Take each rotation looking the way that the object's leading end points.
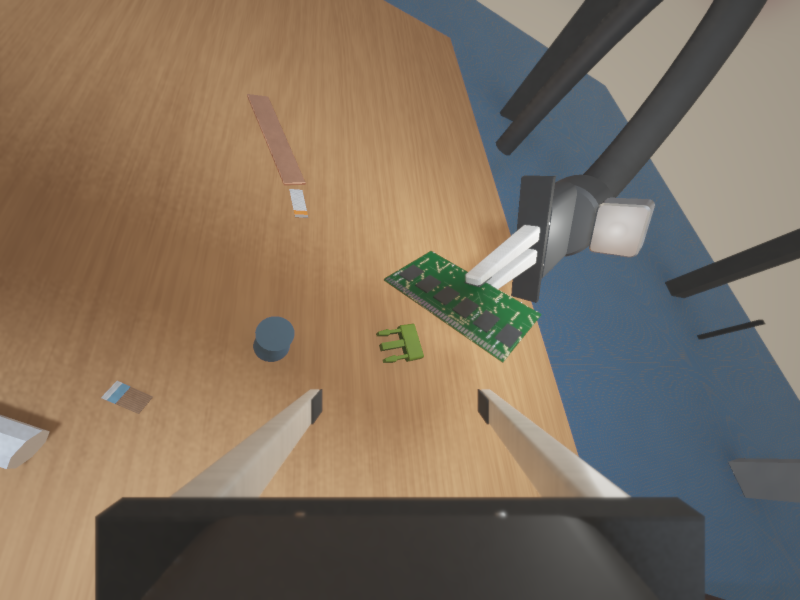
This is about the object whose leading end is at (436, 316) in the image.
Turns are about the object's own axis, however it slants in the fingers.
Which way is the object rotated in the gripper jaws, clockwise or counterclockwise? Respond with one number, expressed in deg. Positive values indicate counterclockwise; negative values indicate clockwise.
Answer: 18

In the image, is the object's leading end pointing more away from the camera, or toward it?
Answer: toward

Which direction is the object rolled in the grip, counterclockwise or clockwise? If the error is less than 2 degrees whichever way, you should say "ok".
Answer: counterclockwise
